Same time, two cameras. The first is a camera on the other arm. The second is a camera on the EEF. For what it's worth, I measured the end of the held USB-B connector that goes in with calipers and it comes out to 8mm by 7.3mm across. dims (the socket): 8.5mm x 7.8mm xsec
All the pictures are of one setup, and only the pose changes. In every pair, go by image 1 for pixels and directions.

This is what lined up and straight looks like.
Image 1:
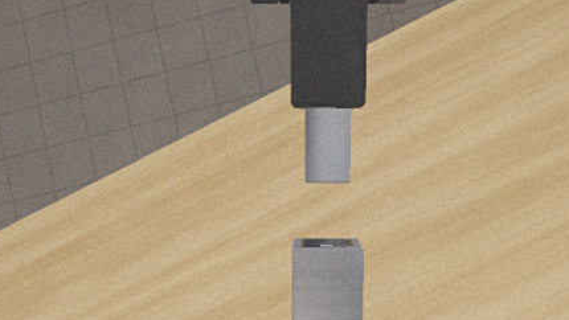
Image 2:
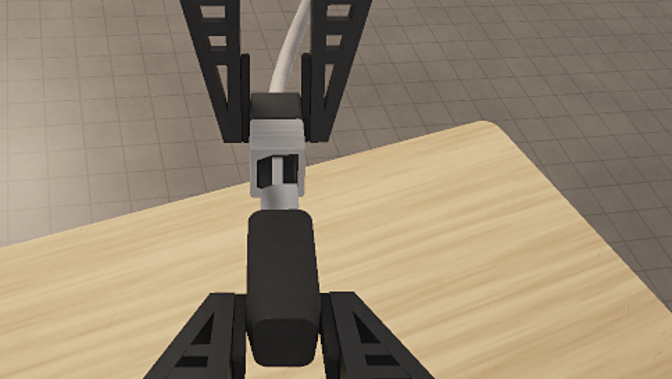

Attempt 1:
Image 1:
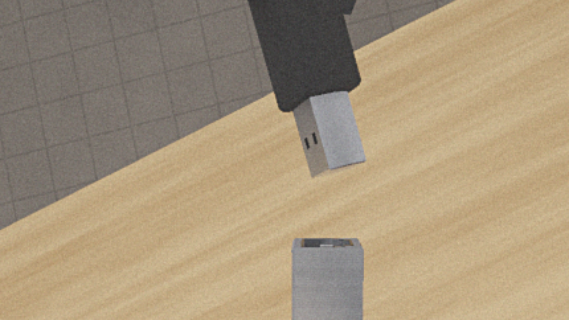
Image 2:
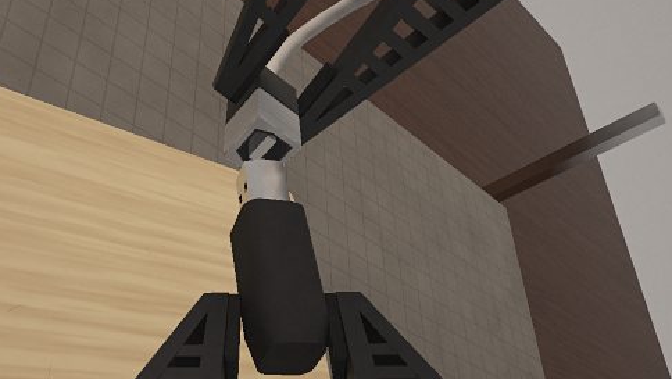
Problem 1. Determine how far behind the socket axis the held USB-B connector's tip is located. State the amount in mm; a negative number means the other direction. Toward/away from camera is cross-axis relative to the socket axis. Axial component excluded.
-1.1

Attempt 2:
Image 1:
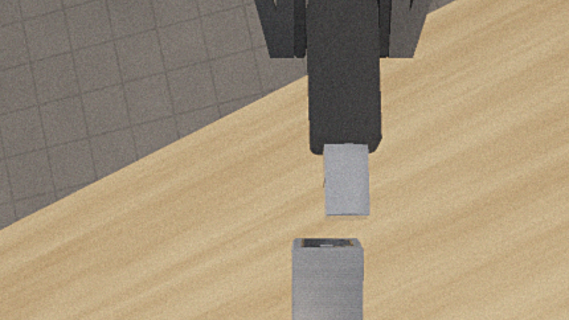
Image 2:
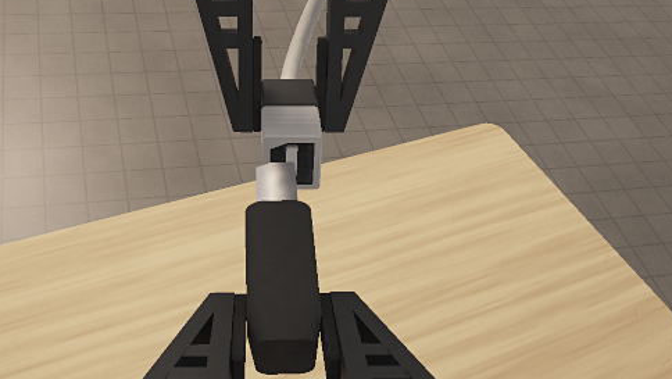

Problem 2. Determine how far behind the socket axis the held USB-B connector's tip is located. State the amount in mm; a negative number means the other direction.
0.6
